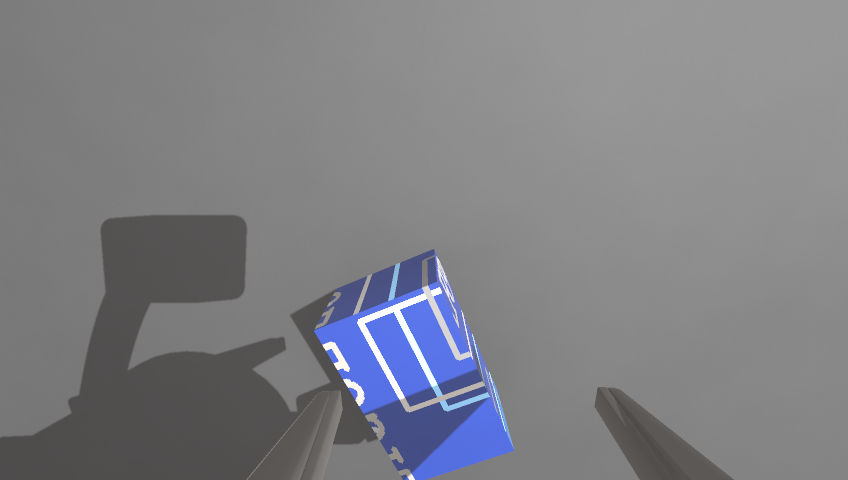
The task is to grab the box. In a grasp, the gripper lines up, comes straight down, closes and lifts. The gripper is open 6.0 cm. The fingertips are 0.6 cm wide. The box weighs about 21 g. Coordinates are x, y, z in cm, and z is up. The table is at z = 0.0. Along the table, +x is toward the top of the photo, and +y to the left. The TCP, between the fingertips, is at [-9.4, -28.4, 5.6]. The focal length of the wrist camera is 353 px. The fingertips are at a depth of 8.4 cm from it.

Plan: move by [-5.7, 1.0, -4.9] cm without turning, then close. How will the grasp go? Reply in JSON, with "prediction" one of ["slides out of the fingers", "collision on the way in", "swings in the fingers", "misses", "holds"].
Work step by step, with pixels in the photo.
Open fingertips: [354, 425] and [497, 424]
Their height above the table: 0.7 cm
Way in: clear.
The fingers overlap it by 2.3 cm from their tips.
They meet a corner or a slope.
That's too steep for friction to hold.
Answer: {"prediction": "slides out of the fingers"}
